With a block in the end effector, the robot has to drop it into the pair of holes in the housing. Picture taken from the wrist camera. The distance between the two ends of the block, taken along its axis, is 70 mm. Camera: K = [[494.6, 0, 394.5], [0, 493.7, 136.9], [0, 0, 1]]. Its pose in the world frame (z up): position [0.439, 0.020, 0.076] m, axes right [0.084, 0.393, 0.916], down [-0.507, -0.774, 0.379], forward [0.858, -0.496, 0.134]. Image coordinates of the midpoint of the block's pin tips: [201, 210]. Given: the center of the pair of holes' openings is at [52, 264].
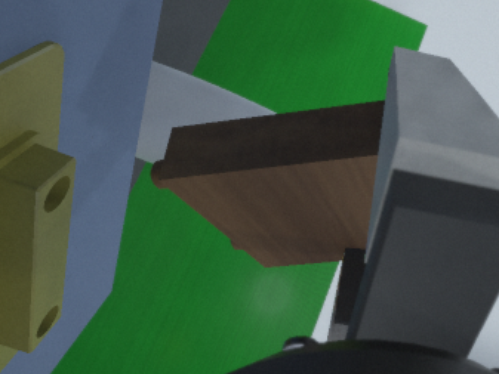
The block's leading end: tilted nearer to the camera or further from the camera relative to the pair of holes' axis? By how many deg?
further, 25°

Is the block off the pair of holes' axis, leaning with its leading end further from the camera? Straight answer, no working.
yes

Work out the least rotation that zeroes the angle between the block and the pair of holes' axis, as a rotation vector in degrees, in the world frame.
[33, -2, 0]

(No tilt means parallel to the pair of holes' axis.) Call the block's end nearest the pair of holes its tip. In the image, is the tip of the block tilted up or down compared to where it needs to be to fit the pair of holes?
down

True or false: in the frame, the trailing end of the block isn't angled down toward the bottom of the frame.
True

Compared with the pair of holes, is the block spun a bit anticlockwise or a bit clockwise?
anticlockwise

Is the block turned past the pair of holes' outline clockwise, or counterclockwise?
counterclockwise

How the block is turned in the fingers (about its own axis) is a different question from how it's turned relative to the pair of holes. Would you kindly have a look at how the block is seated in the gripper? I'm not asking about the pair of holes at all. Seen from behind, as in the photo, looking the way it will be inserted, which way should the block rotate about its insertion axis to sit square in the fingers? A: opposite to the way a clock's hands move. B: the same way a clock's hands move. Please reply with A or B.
B

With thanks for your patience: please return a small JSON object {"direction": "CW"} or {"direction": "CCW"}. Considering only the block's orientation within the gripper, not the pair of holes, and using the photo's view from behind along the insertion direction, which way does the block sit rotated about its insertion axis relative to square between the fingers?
{"direction": "CCW"}

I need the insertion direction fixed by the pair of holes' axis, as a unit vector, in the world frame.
[0.00, 0.00, -1.00]

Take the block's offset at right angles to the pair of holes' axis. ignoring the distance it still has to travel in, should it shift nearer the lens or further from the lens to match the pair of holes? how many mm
nearer the lens, 21 mm

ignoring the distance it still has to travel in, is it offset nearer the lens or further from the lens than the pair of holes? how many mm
further from the lens, 21 mm

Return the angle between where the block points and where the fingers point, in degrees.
88°

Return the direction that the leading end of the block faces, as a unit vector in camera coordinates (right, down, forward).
[-0.98, 0.12, 0.13]

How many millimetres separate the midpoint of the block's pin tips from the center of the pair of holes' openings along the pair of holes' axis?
19 mm
